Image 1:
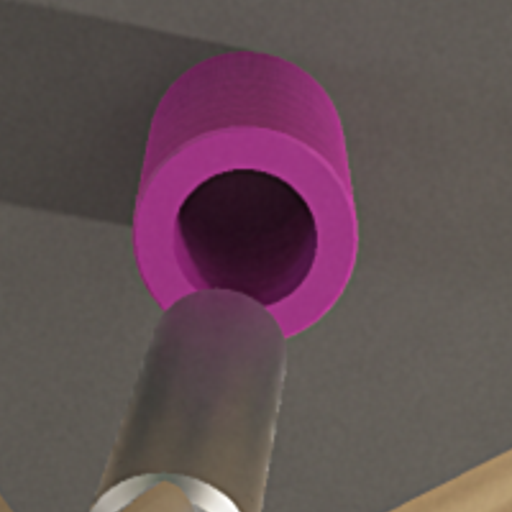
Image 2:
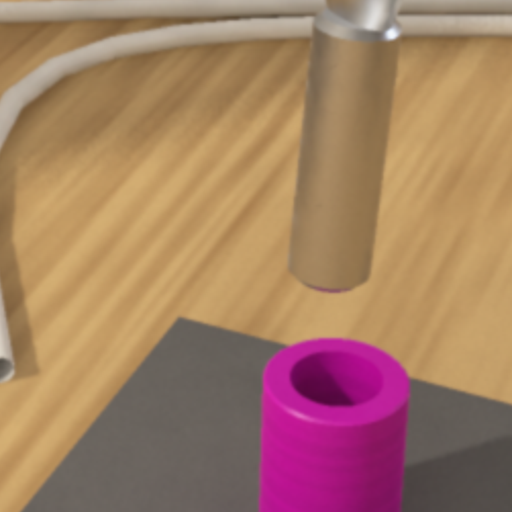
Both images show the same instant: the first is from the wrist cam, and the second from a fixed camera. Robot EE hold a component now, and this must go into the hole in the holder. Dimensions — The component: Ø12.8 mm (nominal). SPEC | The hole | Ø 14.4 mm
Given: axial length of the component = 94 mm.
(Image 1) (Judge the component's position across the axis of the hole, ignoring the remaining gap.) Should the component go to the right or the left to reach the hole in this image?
The right
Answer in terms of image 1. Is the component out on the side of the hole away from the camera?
Yes
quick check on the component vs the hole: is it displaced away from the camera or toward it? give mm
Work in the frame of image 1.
away from the camera, 5.8 mm
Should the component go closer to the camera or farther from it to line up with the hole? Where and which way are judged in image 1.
Closer
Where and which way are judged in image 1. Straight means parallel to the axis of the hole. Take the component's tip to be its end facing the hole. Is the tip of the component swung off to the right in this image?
Yes.
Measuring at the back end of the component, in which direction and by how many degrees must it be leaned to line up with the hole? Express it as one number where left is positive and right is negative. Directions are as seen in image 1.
-4°
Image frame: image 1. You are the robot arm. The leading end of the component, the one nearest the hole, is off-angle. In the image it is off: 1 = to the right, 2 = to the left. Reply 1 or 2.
1
